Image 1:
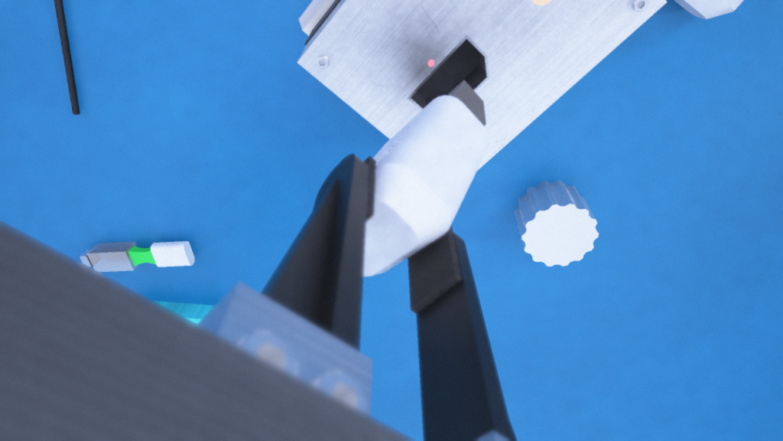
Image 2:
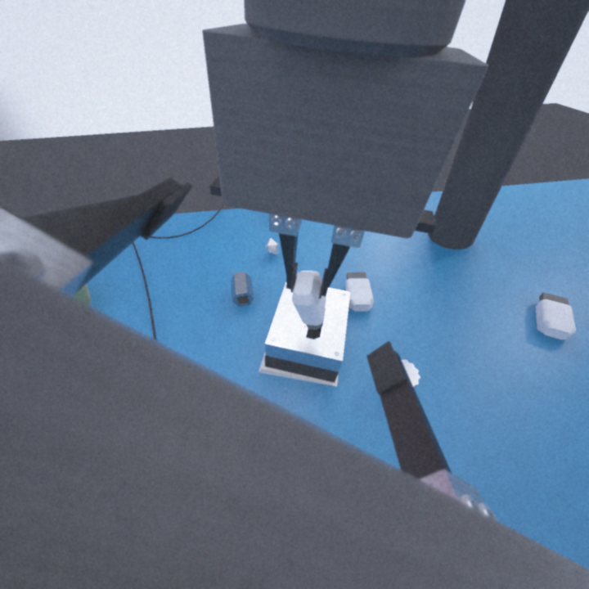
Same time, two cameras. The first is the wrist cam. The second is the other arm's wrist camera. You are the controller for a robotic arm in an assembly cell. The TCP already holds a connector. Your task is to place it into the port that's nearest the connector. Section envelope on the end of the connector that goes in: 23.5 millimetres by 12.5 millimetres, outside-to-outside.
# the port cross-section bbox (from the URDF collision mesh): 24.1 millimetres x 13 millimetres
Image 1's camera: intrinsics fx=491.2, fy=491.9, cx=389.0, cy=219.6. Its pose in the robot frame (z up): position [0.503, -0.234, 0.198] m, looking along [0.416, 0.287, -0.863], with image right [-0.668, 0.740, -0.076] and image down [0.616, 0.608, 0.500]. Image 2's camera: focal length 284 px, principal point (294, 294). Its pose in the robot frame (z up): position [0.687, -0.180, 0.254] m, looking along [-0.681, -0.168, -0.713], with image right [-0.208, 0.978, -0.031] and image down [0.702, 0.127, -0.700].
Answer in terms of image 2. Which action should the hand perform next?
Tilt the connector's back end 14° right and 16° to the far side, pivoting on its tip. Move the connector 5 mm to the far side. Then push it straight in.

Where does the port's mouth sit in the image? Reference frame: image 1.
(452, 83)

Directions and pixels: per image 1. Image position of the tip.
(448, 124)

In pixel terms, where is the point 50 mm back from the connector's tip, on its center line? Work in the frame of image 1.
(380, 226)

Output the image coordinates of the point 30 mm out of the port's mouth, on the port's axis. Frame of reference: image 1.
(465, 121)

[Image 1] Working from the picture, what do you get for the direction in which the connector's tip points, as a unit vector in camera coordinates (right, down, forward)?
[0.36, -0.55, 0.75]

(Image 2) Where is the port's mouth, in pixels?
(314, 328)

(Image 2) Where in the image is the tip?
(317, 317)

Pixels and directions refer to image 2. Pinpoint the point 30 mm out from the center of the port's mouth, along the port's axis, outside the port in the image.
(319, 307)

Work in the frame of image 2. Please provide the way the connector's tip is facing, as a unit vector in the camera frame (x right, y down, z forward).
[0.23, 0.49, 0.84]

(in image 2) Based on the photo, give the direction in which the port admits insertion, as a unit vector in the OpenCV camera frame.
[-0.07, 0.68, 0.73]

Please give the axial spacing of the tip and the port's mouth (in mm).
23 mm

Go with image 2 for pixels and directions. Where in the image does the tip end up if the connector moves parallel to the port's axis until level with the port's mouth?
(313, 332)

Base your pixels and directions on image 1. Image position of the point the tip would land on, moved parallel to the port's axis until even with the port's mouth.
(441, 94)
